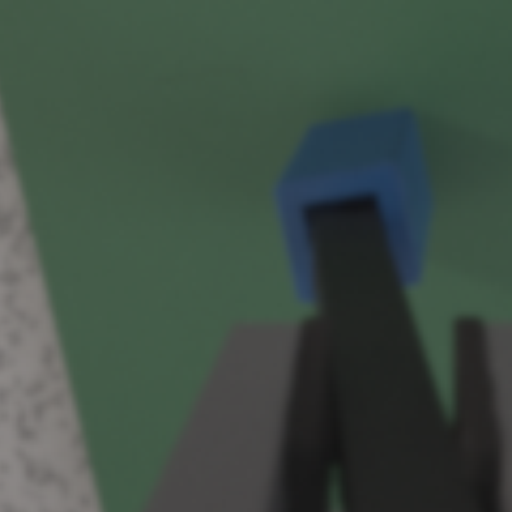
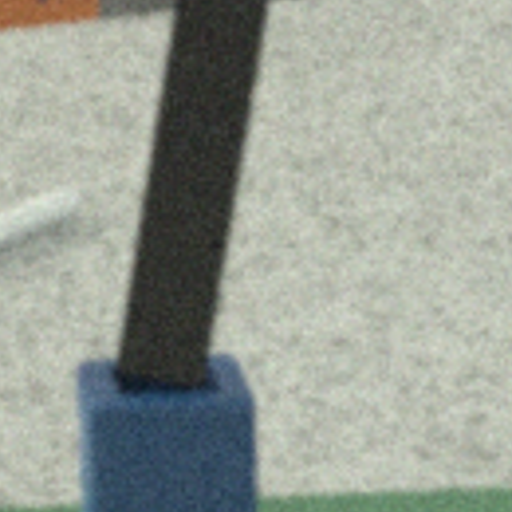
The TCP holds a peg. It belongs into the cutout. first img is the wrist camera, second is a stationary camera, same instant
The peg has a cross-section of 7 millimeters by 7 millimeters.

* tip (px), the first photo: [344, 245]
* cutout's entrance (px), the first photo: [347, 235]
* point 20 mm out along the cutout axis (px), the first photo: [321, 309]
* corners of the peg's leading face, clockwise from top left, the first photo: [310, 212], [378, 210], [378, 277], [310, 279]
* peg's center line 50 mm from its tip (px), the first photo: [394, 472]
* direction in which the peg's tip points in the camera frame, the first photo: [-0.10, -0.11, 0.99]
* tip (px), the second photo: [161, 371]
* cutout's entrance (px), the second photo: [164, 378]
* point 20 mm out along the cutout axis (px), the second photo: [158, 139]
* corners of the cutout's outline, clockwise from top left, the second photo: [110, 366], [208, 362], [219, 390], [119, 395]
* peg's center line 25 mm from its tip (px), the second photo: [211, 72]
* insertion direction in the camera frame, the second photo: [0.05, 0.98, 0.21]
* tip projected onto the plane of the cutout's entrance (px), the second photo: [161, 381]
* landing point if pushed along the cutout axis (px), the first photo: [345, 242]
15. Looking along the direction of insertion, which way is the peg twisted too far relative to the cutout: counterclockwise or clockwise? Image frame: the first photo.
clockwise
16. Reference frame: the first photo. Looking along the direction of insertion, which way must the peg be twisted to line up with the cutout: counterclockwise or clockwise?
counterclockwise
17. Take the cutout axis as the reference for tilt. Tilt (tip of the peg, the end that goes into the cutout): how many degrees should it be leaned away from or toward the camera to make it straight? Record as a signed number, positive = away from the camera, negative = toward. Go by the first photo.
-6°
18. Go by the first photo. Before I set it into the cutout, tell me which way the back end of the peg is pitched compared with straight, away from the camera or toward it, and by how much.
Toward the camera by 6°
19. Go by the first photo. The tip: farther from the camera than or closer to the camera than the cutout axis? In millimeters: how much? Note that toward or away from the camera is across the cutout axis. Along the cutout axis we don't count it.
farther, 0.8 mm
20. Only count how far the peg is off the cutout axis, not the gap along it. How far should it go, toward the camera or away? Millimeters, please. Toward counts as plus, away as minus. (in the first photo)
+0.8 mm
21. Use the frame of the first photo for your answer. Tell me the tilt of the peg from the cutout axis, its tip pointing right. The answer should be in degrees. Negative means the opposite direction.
-9
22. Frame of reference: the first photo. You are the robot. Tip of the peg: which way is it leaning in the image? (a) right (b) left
b
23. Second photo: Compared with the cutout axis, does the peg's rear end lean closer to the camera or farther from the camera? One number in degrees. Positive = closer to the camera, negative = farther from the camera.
-1
